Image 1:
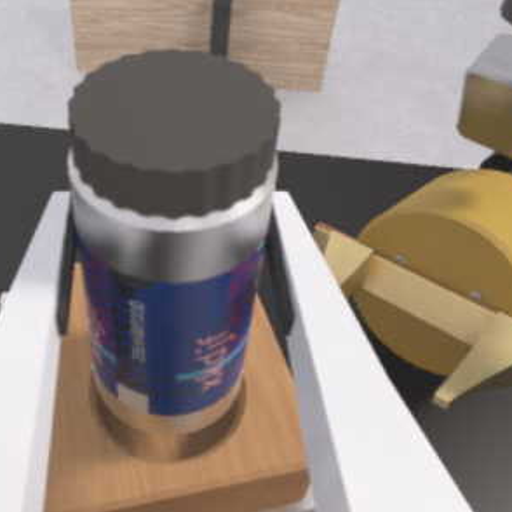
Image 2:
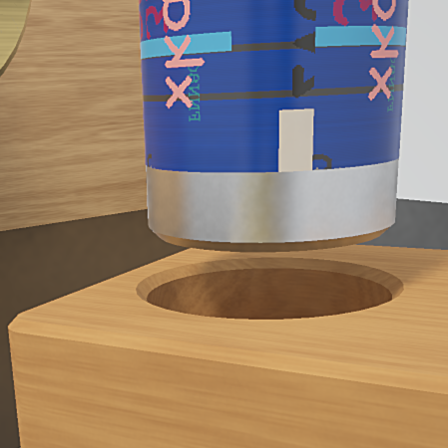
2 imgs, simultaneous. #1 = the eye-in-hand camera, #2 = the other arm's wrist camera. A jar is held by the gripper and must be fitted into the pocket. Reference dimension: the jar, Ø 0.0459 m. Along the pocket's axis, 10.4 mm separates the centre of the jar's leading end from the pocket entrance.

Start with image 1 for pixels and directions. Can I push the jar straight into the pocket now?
Yes. It's lined up and straight, so slide it straight in.
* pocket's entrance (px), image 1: (167, 387)
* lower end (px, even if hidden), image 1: (167, 368)
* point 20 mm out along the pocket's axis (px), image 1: (168, 352)
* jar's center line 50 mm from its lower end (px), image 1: (170, 263)
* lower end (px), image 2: (269, 230)
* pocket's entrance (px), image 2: (266, 283)
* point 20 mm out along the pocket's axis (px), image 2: (267, 178)
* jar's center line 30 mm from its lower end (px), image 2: (270, 61)
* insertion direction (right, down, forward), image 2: [0.04, 0.94, 0.34]
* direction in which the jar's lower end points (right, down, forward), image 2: [0.04, 0.94, 0.34]
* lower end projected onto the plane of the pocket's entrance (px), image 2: (268, 284)
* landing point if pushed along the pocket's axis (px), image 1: (167, 386)
